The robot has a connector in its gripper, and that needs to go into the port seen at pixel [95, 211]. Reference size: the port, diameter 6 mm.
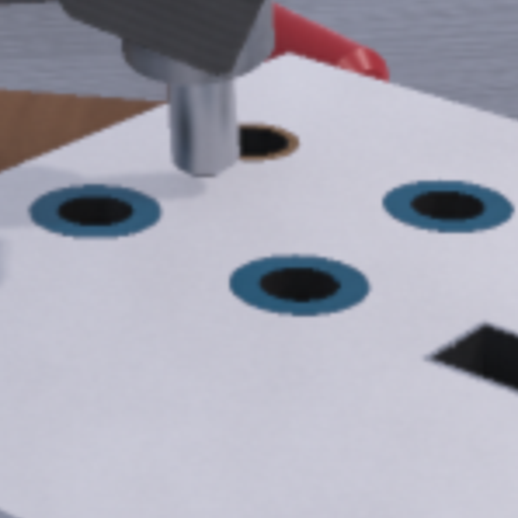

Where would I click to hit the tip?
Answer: [206, 164]
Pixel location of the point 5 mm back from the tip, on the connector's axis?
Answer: [202, 111]
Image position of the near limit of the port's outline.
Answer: [94, 227]
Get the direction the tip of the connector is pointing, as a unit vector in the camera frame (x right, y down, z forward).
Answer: [0.05, 0.92, 0.39]
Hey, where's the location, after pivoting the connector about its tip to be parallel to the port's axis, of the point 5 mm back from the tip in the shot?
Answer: [207, 106]
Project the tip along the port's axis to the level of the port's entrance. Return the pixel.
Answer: [205, 184]
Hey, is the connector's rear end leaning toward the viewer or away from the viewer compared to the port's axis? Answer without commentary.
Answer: Toward
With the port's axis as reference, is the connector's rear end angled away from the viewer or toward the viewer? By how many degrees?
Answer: Toward, 10°
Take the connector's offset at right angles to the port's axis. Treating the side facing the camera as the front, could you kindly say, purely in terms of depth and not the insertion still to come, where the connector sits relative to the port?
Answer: Behind it
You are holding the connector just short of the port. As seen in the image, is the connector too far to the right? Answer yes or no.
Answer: Yes
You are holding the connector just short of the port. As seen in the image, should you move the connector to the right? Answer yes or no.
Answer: No
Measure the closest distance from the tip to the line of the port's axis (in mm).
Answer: 11 mm
